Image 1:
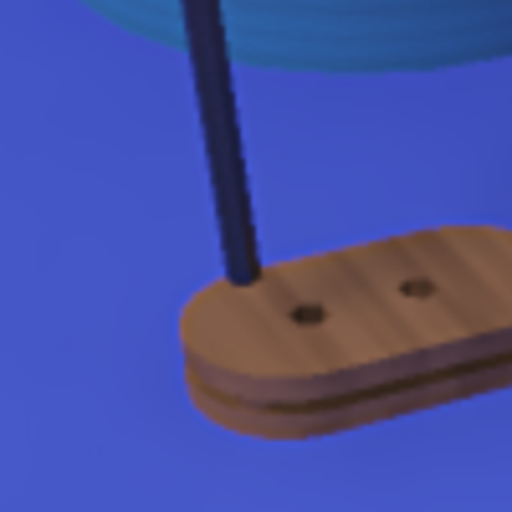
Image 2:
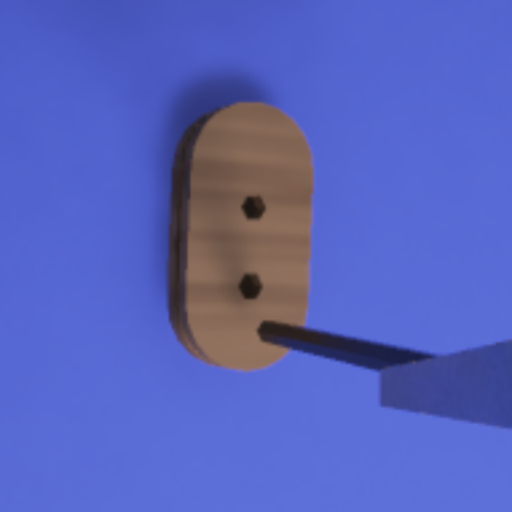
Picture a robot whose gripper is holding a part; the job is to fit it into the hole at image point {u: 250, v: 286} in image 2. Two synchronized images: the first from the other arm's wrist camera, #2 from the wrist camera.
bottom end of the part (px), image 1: [244, 280]
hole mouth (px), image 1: [309, 315]
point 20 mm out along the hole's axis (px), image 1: [297, 145]
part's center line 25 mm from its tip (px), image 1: [207, 47]
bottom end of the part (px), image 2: [267, 331]
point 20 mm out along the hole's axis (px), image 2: [312, 289]
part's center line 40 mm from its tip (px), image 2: [385, 358]
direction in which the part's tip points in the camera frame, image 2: [-0.50, -0.17, 0.85]
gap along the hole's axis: 6.1 mm
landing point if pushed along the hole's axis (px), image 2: [249, 328]
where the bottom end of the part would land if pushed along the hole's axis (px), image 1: [249, 330]

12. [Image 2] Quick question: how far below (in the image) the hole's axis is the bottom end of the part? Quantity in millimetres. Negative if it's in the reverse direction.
7.2

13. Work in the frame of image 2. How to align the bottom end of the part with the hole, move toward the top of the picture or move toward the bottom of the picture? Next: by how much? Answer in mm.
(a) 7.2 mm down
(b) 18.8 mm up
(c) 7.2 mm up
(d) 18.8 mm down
c

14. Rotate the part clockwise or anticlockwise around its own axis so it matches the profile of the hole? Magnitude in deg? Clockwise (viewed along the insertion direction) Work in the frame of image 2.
Hard to tell from this view: somewhere between 6° clockwise and 24° anticlockwise. A closer look or another angle would help.

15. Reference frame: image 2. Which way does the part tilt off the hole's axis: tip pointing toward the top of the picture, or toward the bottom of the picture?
up

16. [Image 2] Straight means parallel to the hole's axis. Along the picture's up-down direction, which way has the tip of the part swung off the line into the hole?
Upward

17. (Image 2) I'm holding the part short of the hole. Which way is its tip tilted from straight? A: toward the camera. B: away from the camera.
B

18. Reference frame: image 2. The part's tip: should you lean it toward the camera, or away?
toward

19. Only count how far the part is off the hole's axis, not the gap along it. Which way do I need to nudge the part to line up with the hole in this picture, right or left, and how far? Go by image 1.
Right, 6.7 mm

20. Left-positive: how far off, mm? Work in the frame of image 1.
6.7 mm
